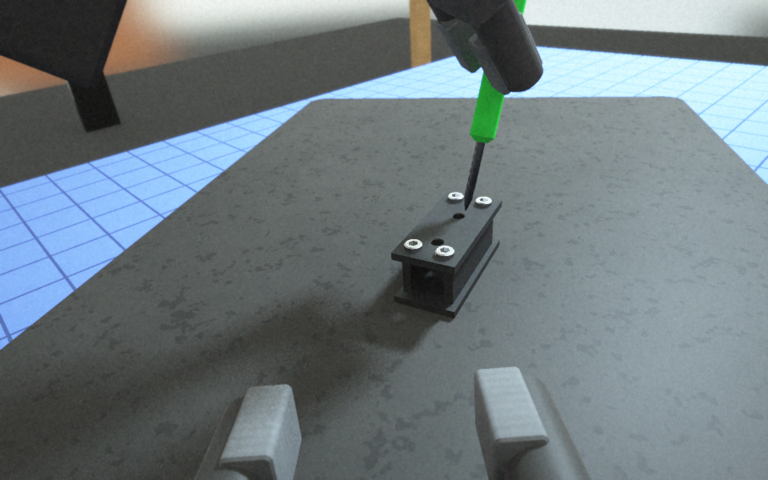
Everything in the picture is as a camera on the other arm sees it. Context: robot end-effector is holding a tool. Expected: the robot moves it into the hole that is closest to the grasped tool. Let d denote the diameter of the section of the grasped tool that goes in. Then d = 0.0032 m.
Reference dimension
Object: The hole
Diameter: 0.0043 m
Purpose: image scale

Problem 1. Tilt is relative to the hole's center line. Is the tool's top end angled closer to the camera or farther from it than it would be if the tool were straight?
It's angled farther from the camera.

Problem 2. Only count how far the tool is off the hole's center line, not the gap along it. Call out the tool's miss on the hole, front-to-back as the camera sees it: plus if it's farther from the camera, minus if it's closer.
+1.6 mm

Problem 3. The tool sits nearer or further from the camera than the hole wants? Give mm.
Further, 1.6 mm.

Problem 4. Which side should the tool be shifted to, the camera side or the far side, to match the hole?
The camera side, 1.6 mm.

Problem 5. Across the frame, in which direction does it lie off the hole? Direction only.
right

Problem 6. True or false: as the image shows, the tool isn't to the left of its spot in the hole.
True

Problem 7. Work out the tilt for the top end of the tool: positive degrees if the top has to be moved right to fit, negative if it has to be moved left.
-11°

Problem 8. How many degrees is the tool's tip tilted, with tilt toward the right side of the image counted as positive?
-11°
